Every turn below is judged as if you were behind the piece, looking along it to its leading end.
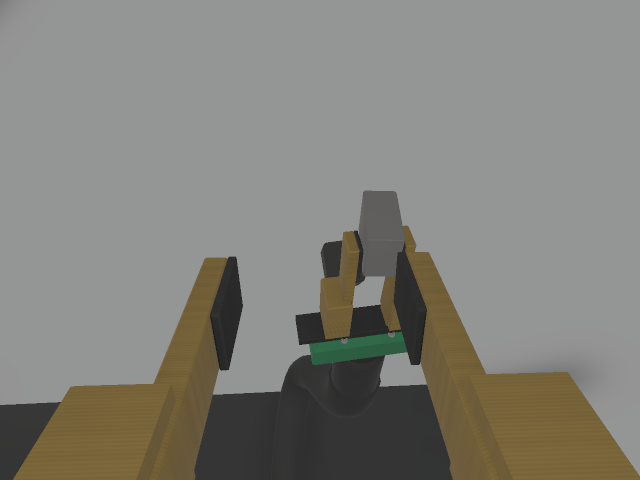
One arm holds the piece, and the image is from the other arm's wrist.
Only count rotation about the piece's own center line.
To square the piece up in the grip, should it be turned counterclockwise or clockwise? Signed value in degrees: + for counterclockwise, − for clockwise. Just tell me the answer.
-9

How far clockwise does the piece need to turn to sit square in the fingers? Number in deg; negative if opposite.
+9
